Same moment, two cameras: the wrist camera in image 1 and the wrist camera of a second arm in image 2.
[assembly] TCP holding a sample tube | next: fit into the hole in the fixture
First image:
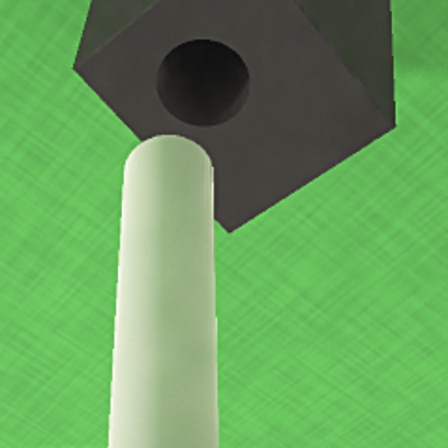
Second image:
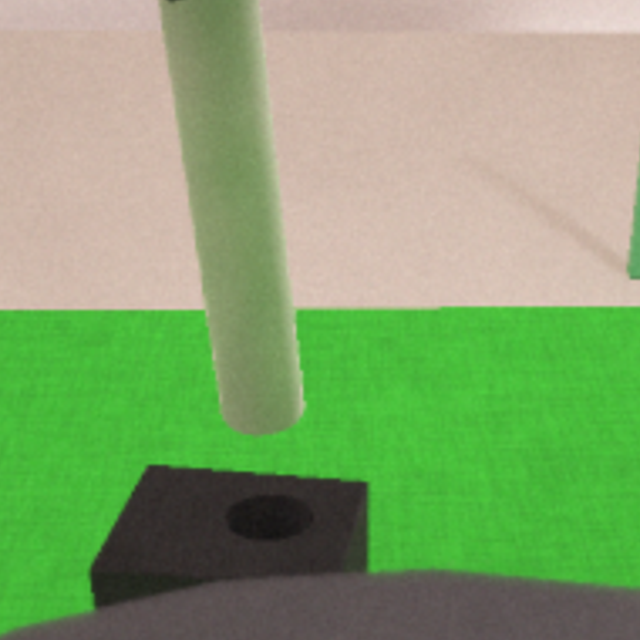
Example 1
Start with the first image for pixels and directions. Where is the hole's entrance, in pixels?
(203, 84)
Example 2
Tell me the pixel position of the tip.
(168, 170)
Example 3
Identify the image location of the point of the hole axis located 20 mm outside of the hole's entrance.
(190, 171)
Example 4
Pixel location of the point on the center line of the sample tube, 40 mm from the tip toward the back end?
(164, 387)
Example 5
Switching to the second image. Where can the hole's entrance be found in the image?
(269, 517)
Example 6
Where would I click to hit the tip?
(263, 416)
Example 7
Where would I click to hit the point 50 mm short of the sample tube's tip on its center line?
(214, 44)
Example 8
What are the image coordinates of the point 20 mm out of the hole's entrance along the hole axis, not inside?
(263, 388)
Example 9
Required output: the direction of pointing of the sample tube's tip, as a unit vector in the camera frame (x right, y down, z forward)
[0.05, 0.78, 0.63]
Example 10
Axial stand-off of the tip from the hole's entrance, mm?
12.9 mm
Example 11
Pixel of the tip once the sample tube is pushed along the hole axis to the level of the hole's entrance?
(267, 496)
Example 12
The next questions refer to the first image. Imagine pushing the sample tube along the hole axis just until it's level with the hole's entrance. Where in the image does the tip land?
(177, 115)
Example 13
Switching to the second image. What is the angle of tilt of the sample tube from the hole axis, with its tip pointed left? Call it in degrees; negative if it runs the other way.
-4
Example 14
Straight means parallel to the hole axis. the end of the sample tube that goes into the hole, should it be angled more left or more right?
left
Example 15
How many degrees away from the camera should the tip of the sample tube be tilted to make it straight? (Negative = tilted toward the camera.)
-2°
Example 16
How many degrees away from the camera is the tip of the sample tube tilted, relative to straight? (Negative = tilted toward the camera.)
2°
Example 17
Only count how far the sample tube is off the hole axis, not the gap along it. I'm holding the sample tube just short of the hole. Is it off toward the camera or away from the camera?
It's off away from the camera.
